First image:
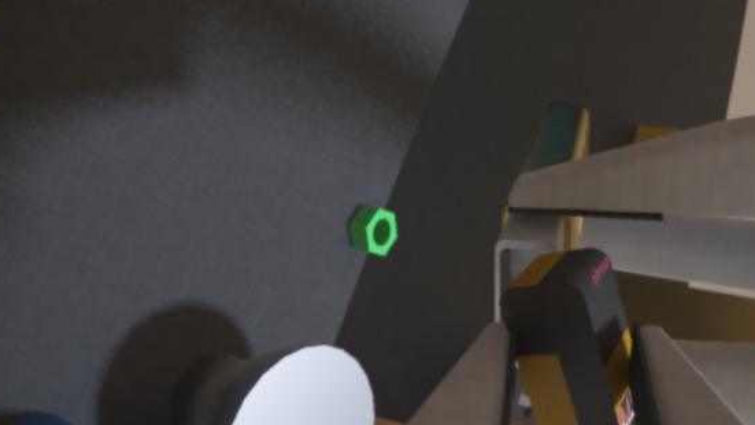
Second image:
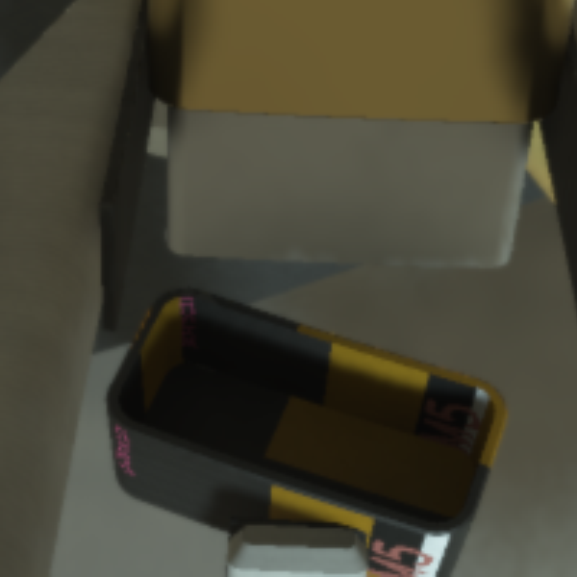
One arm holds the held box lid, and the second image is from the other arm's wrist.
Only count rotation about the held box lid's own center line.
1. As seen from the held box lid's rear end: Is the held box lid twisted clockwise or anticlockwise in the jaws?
Anticlockwise
